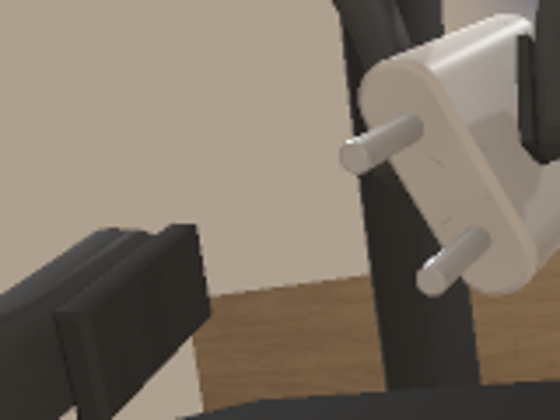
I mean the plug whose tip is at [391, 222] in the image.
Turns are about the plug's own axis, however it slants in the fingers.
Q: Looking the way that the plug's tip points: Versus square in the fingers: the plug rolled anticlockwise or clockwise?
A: clockwise
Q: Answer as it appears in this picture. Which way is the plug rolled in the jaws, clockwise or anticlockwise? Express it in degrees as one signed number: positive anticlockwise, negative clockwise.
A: 17
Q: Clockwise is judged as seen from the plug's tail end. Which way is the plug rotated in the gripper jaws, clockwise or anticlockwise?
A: clockwise
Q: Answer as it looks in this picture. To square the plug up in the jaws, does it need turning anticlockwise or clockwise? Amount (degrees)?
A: 17° clockwise
